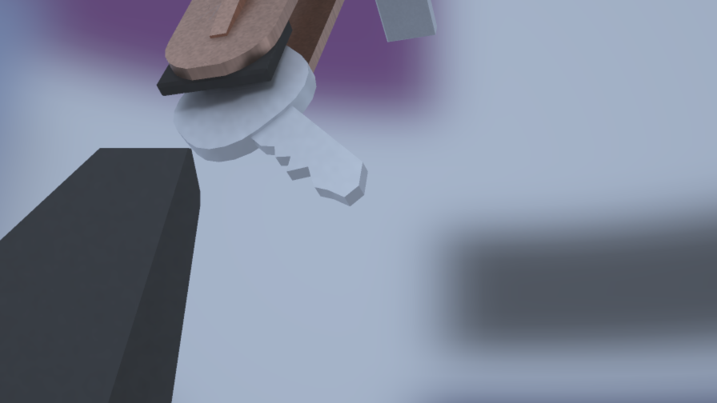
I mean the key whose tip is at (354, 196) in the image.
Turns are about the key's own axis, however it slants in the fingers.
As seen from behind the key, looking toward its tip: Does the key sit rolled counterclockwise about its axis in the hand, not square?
No
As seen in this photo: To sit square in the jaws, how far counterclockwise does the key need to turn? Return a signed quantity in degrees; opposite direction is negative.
-7
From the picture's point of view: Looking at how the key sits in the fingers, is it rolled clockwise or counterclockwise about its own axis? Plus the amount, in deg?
Counterclockwise, 7°
